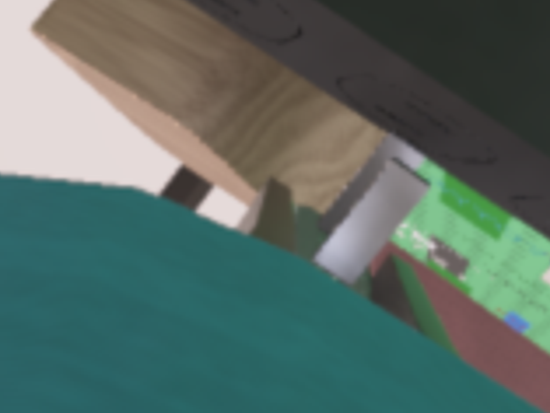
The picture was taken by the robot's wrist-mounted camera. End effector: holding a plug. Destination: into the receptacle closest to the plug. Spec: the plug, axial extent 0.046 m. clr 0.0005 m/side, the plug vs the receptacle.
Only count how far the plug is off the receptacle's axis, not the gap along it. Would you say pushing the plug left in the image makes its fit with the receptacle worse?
No
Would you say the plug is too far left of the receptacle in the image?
No
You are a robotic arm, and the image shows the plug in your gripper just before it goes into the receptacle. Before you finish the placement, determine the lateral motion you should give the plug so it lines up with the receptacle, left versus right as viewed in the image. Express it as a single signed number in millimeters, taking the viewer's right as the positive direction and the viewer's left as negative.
-2.3 mm
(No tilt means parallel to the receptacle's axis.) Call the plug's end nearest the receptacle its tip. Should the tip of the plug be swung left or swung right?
It should be swung left.
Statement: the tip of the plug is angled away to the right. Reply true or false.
true
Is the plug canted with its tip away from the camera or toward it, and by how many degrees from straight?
Tip toward the camera, 23°
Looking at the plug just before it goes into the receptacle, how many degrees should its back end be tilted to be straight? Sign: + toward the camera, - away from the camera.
+23°
